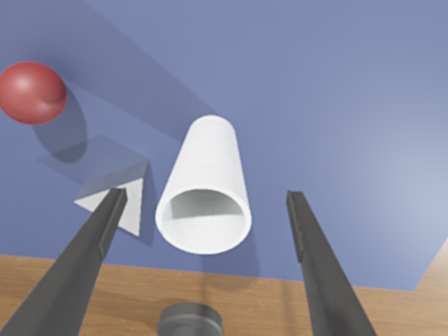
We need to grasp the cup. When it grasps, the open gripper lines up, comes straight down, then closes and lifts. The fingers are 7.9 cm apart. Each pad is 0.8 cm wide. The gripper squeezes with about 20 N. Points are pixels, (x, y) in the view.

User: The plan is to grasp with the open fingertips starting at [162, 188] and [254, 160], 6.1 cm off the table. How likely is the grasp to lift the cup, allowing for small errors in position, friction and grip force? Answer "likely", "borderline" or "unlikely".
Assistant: likely
